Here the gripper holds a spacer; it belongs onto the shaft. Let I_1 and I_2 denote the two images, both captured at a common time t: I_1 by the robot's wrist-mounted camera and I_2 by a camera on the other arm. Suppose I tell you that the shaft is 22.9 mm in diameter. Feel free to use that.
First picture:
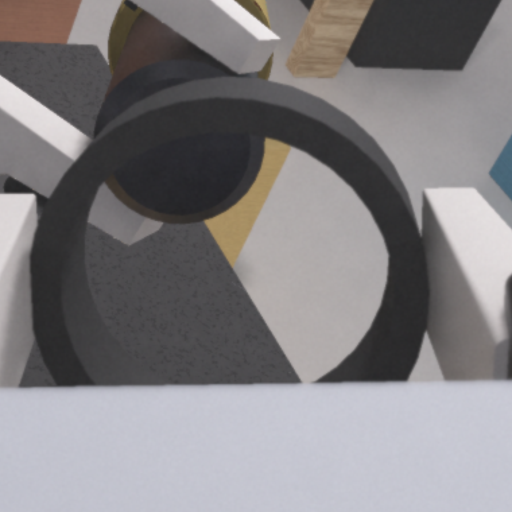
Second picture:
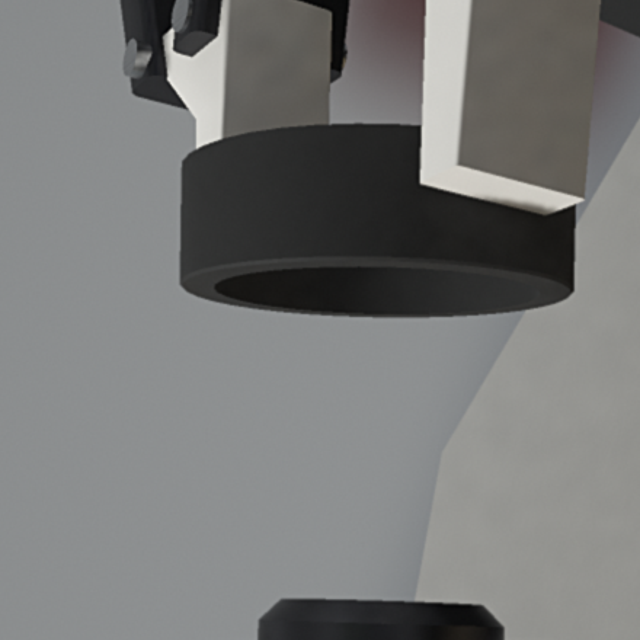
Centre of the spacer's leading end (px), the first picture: (235, 257)
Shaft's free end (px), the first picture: (178, 147)
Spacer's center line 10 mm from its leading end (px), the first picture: (227, 289)
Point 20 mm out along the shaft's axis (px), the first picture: (172, 198)
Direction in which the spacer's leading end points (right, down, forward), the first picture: [0.07, -0.19, 0.98]
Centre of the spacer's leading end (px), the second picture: (376, 293)
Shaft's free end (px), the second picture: (382, 602)
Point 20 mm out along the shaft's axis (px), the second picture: (388, 390)
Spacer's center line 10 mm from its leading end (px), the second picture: (378, 193)
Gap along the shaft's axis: 31.2 mm
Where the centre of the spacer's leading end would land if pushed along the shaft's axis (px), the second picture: (367, 602)
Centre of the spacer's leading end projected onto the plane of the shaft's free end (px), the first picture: (233, 167)

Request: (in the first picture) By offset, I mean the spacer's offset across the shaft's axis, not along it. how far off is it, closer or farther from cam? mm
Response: farther, 2.4 mm

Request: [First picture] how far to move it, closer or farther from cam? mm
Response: closer, 2.4 mm

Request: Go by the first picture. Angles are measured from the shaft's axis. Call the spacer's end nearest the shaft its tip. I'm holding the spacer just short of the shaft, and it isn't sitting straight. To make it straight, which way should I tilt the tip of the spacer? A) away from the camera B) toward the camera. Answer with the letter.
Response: B

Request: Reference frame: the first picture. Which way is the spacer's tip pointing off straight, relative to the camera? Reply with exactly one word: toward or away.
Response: away

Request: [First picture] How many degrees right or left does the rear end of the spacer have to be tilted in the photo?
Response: 5° right.

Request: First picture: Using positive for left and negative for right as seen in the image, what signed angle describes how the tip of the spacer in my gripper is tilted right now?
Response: -5°

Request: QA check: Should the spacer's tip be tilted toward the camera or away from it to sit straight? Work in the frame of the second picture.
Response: The tip should be tilted 6° toward the camera.

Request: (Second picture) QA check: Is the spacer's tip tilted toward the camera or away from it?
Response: The tip is tilted 6° away from the camera.
